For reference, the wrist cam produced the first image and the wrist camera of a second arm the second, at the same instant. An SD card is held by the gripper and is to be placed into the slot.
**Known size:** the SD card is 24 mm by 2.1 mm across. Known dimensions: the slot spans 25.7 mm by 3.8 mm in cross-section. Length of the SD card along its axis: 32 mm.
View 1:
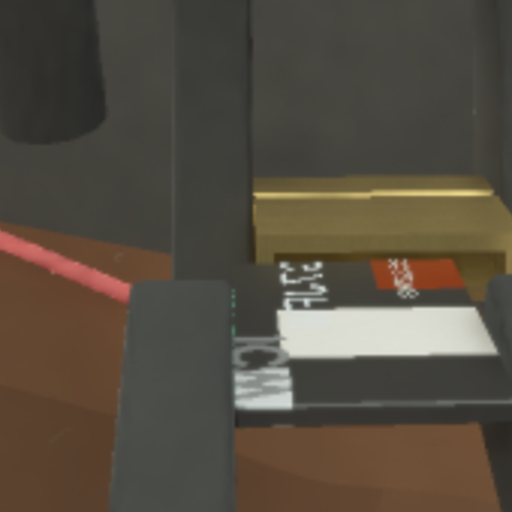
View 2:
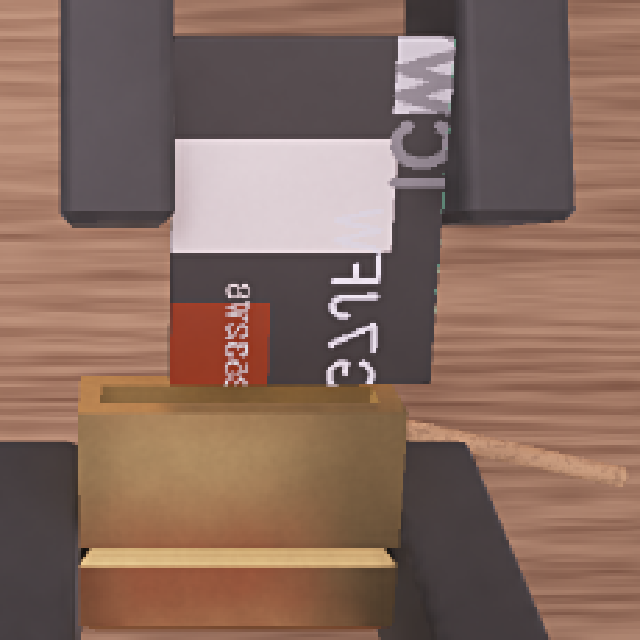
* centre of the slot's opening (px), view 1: [390, 268]
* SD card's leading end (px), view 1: [342, 270]
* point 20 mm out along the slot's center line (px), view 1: [418, 344]
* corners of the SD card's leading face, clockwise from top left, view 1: [232, 263], [451, 258], [451, 277], [233, 281]
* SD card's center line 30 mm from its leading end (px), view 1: [375, 403]
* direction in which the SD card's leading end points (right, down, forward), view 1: [-0.01, -0.17, 0.99]
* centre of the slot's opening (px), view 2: [238, 394]
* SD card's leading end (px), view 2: [298, 381]
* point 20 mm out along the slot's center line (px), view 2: [244, 187]
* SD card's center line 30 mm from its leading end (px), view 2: [311, 59]
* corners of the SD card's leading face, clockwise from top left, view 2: [168, 377], [423, 375], [430, 385], [169, 386]
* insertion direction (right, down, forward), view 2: [0.00, 0.97, 0.25]
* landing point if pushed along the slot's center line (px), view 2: [297, 396]
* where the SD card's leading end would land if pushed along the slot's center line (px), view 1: [340, 265]
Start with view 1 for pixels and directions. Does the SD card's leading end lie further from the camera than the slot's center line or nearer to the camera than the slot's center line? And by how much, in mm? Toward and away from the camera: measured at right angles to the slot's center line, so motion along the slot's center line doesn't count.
nearer, 2.0 mm
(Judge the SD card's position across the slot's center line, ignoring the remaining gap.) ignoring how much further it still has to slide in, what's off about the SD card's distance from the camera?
it's too close
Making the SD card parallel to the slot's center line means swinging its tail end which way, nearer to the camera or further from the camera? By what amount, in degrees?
nearer, 1°
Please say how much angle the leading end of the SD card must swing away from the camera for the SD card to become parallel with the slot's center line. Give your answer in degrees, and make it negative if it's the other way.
1
